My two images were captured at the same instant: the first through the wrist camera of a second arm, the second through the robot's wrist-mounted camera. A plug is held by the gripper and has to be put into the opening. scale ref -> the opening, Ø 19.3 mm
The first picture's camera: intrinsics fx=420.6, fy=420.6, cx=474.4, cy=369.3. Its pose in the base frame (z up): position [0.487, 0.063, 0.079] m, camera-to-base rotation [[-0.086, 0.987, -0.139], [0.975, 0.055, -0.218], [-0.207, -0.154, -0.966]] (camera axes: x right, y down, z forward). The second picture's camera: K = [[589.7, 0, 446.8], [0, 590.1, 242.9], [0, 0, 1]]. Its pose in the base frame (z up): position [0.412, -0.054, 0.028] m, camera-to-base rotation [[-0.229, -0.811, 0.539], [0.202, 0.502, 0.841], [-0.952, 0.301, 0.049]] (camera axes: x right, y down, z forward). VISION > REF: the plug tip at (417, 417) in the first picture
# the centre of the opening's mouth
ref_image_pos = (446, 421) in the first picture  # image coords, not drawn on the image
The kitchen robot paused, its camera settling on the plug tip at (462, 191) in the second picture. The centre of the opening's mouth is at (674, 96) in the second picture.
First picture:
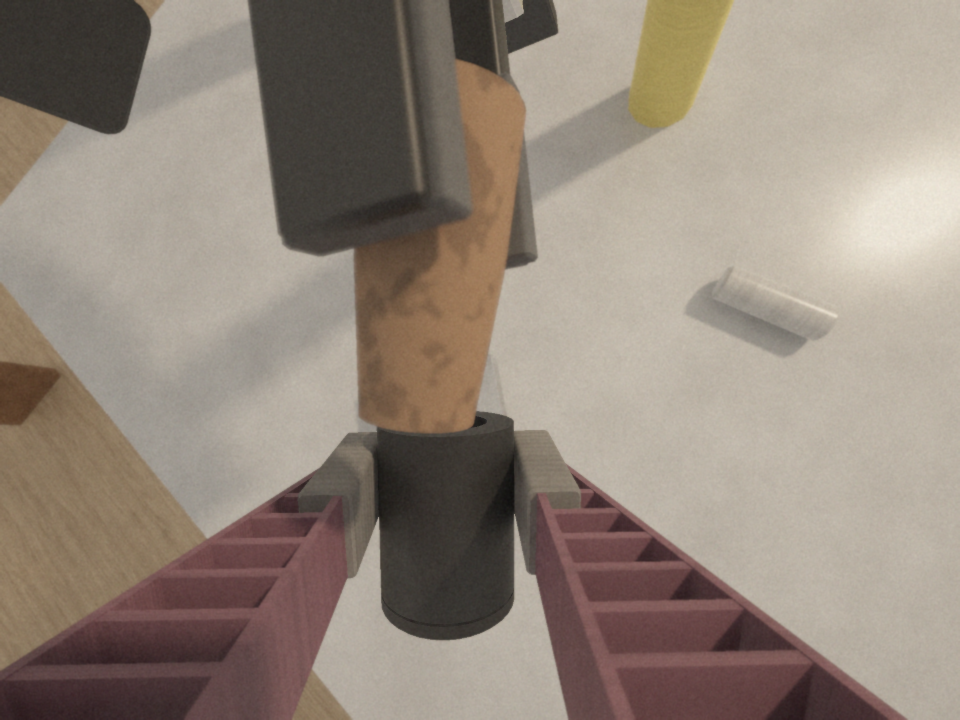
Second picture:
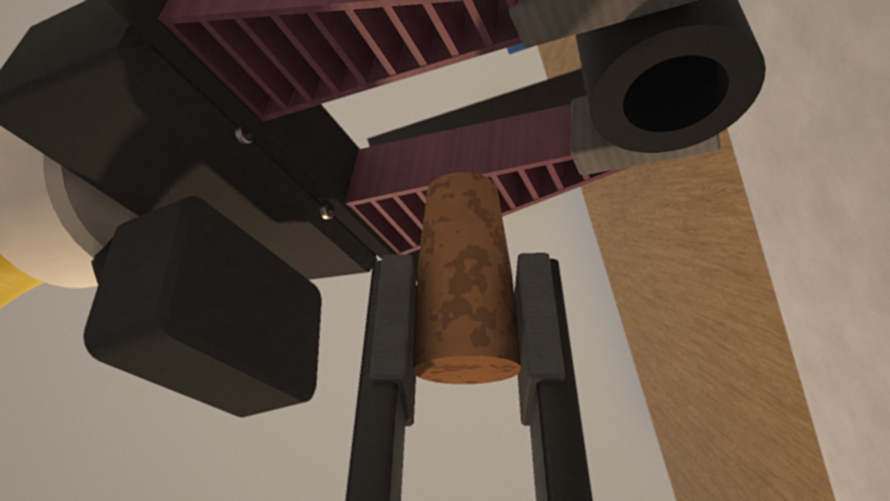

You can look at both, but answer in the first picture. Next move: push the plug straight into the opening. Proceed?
No. Swing the plug's tail end 6° left and 3° away from the camera, pivoting on its tip. Shift the plug 5 mm right and 44 mm away from the camera. Then push it straight in.

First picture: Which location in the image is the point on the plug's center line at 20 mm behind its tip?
(431, 259)

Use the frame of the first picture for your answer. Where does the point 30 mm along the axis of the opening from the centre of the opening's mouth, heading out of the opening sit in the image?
(444, 292)

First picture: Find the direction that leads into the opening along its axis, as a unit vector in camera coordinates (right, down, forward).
[0.01, 1.00, 0.07]

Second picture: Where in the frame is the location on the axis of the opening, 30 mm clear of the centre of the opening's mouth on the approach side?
(714, 224)

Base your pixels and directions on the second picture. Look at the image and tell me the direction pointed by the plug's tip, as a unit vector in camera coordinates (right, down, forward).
[-0.01, -0.89, 0.45]

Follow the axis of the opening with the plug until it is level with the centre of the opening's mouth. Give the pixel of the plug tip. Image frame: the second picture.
(461, 158)

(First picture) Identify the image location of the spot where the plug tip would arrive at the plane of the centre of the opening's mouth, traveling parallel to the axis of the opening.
(418, 486)

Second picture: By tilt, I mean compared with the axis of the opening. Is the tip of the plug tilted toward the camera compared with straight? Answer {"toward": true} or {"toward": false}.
{"toward": true}

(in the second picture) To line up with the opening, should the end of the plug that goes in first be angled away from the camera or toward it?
away

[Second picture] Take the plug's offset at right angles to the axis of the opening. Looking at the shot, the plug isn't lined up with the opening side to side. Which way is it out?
Left
